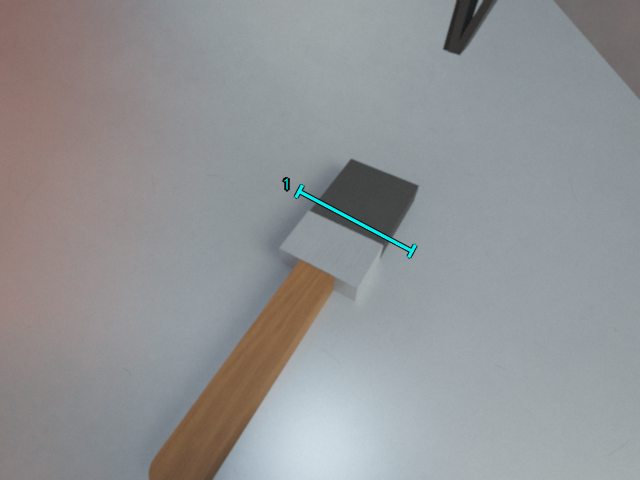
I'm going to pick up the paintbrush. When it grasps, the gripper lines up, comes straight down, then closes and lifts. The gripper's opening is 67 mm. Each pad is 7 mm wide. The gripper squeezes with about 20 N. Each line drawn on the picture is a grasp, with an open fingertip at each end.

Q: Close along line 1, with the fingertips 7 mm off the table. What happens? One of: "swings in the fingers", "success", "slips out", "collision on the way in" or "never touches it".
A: success
